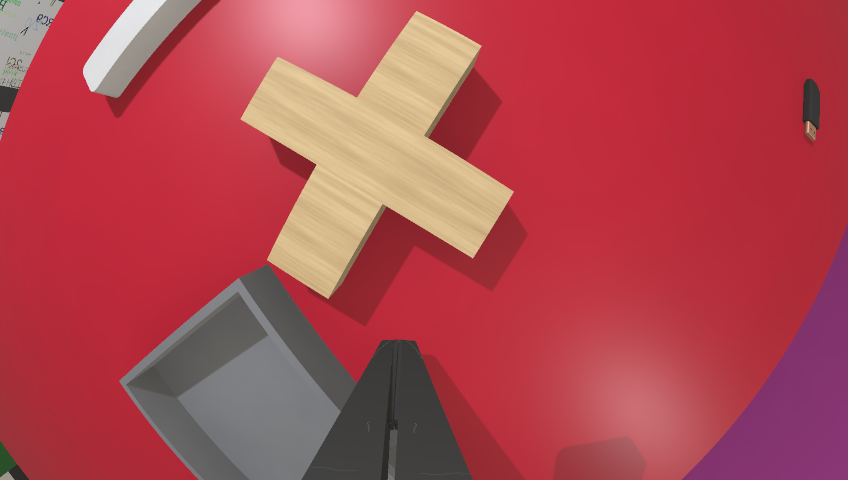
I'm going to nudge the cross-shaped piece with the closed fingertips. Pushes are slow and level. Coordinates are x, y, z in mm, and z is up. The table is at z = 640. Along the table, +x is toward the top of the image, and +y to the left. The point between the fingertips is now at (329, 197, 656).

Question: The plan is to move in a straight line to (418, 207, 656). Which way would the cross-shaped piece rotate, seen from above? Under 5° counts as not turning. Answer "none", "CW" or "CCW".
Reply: none

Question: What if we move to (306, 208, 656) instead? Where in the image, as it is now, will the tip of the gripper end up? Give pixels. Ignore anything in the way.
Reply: (375, 391)
